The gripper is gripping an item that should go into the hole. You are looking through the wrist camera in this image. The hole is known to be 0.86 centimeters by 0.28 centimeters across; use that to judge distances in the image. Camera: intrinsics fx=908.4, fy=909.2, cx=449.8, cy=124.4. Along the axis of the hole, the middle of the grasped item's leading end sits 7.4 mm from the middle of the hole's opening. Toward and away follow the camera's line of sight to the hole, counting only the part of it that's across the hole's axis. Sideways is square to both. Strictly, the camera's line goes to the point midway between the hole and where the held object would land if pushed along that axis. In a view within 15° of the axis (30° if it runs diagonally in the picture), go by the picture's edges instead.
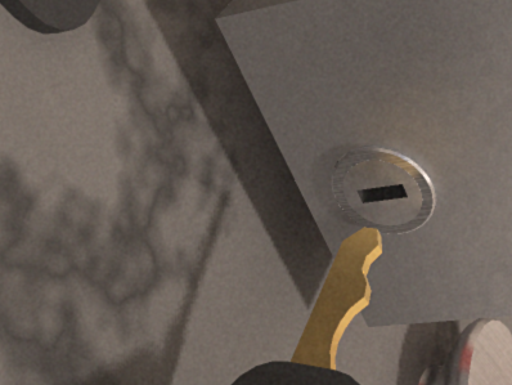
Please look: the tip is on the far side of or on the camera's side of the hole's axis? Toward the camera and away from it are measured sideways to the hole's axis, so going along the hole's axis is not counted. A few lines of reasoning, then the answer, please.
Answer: Tip at [372, 231], hole at [382, 193]
Gap along the axis ≈ 7.4 mm
Pushed straight in, it lands at [384, 203]
Its miss has a component of 8.1 px away from the camera
Scale that way ≈ 4.41 px/mm
Offset = 8.1 / 4.41 = 1.8 mm
Answer: Far side
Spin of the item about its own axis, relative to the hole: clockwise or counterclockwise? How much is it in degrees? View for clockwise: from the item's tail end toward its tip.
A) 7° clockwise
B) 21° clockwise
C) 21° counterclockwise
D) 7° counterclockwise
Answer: A
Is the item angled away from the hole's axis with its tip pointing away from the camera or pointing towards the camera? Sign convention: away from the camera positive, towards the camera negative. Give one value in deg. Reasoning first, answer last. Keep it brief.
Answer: If it were straight, the item would be seen about 44° from end-on
It's seen about 62° from end-on
Its tail end leans 62 - 44 = 18° away from the camera, so its tip points towards the camera
Answer: -18
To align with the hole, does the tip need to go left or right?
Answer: Left
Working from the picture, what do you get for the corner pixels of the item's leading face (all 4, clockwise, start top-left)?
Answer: [364, 227], [377, 228], [381, 236], [368, 234]
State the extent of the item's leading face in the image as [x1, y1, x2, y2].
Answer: [364, 227, 381, 236]
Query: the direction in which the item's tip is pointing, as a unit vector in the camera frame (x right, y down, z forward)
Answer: [0.29, -0.75, 0.59]
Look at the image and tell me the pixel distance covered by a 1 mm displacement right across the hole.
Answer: 5.9
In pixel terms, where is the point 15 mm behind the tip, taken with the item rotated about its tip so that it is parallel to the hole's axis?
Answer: [344, 296]
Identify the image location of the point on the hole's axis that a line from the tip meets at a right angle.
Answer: [369, 221]
